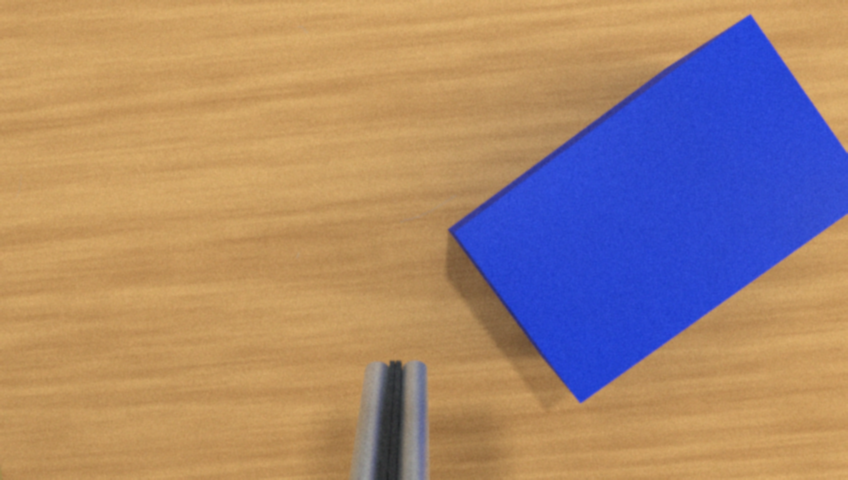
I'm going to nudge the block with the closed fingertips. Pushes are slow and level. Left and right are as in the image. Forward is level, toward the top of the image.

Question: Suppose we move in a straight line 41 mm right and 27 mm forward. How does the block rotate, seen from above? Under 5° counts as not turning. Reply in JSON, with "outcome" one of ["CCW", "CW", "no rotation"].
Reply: {"outcome": "no rotation"}

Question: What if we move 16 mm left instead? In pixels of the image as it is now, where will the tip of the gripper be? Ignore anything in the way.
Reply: (340, 380)

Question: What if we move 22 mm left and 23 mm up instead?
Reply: (295, 417)
